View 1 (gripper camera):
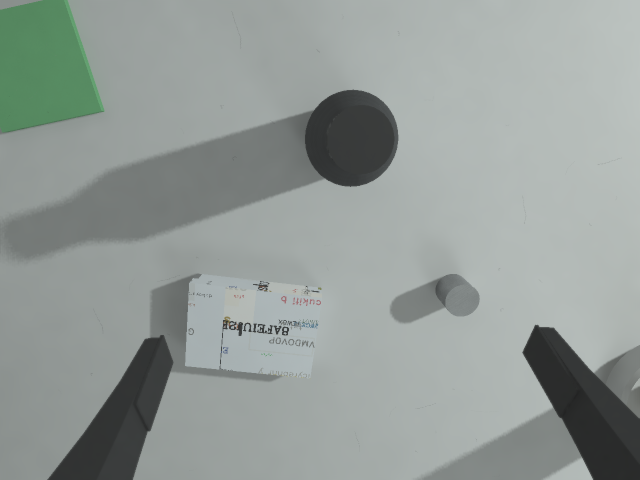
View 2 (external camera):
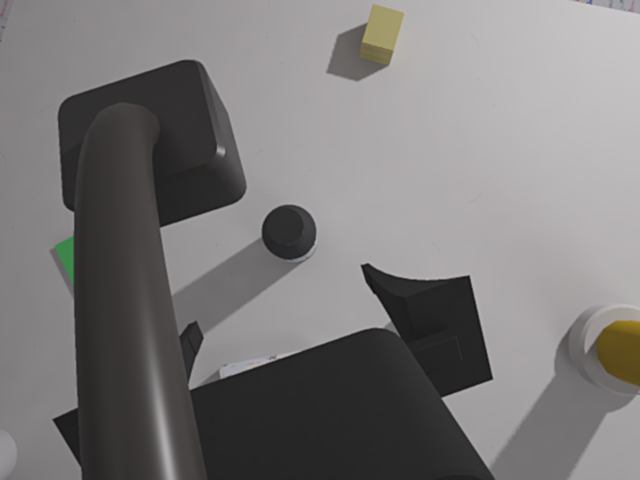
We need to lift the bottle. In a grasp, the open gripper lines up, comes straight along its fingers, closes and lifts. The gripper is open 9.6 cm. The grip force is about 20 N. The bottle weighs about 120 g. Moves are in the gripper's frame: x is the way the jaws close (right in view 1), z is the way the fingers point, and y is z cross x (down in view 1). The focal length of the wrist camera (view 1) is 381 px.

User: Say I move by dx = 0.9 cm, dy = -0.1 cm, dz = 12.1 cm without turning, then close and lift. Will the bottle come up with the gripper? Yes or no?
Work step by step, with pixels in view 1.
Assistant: Open fingertips: [253, 159] and [435, 156]
Their height above the table: 7.6 cm
Way in: clear.
The fingers overlap it by 2.8 cm from their tips.
Width at the pads: 4.6 cm
Once gripped, the pads press on it about 10° from head-on.
Weight: about 120 g
Center of mass: [345, 139]
The pads can hold that.
Answer: Yes

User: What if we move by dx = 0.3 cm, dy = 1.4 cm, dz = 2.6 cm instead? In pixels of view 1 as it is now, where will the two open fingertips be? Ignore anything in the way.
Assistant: [210, 314] and [488, 307]

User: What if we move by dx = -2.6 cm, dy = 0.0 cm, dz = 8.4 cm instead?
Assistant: [164, 196] and [380, 192]

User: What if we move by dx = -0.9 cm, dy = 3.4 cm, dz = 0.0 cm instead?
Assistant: [164, 420] and [466, 410]

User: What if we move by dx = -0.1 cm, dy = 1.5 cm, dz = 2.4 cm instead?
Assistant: [197, 318] and [478, 311]

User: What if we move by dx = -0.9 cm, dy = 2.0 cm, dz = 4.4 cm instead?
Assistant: [189, 291] and [435, 285]

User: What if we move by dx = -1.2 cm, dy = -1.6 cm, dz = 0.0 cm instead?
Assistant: [103, 307] and [499, 297]
